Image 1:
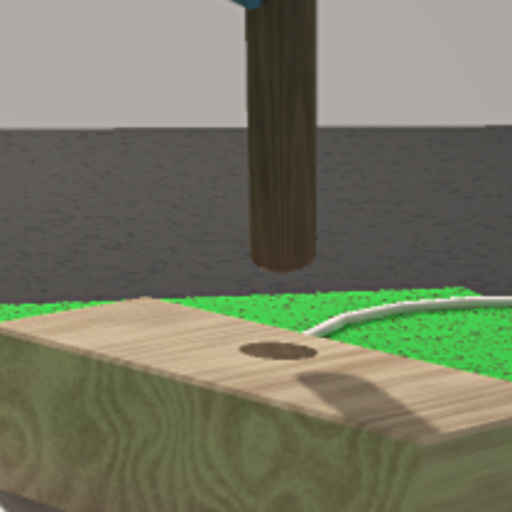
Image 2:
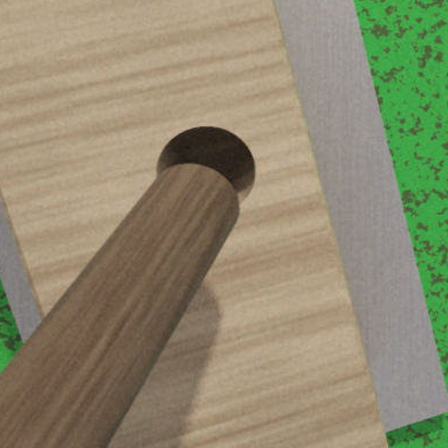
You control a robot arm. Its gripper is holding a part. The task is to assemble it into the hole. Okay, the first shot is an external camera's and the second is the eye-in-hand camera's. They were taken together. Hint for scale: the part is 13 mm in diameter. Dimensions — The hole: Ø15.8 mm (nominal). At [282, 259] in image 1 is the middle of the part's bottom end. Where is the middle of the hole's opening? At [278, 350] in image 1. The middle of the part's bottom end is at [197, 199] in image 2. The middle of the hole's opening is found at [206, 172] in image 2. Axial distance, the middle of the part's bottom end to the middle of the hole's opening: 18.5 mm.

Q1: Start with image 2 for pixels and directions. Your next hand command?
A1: Tilt the part's back end 15 deg to the right and 13 deg toward the top of the picture, pivoting on its tip. Then slide it straight in.
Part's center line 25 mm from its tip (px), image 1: [281, 146]
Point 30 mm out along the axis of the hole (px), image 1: [288, 202]
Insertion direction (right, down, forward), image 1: [0.00, 0.96, 0.29]
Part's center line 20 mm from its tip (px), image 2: [146, 275]
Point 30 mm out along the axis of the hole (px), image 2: [191, 225]
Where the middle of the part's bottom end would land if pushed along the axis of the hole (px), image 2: [206, 169]
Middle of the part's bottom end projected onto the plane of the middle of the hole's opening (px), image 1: [276, 350]
